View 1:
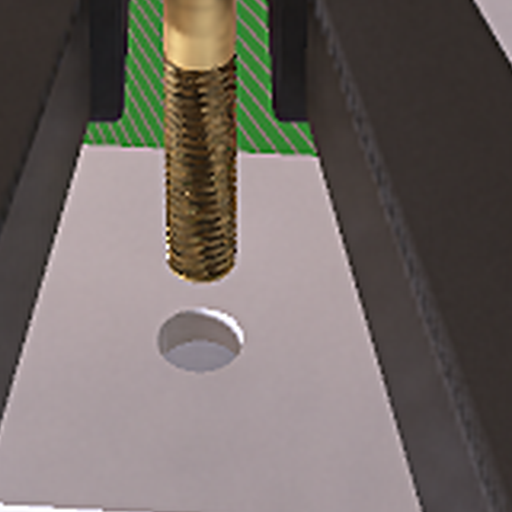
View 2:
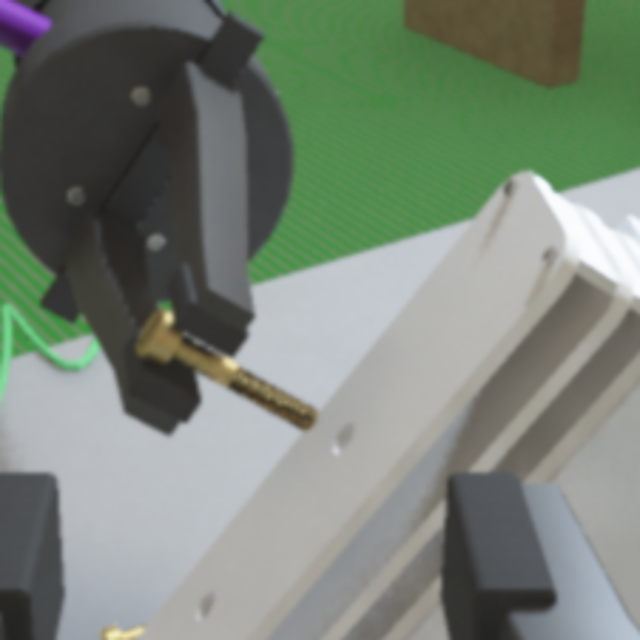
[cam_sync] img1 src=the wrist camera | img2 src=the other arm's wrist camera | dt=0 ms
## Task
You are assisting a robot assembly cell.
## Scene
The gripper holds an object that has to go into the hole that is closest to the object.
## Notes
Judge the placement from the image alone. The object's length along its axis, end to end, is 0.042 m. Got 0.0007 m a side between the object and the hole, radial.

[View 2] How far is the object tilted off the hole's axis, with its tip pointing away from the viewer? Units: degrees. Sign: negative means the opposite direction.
0.0
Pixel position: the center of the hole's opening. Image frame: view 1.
[199, 339]
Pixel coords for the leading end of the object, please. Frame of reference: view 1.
[201, 260]
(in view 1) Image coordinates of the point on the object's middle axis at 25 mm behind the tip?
[199, 15]
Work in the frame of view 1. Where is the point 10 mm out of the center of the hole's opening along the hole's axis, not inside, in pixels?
[199, 249]
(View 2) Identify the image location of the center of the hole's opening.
[343, 438]
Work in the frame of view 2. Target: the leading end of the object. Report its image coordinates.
[311, 421]
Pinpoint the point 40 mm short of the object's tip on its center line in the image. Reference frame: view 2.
[158, 335]
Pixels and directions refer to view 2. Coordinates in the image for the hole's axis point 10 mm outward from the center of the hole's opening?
[307, 417]
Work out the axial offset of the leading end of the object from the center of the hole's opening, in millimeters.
9 mm
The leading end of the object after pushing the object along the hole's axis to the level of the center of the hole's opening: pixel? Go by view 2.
[343, 438]
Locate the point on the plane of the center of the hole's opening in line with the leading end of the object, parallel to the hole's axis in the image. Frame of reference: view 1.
[201, 339]
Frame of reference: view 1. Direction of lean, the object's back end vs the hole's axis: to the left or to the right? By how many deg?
Left, 0.2 degrees
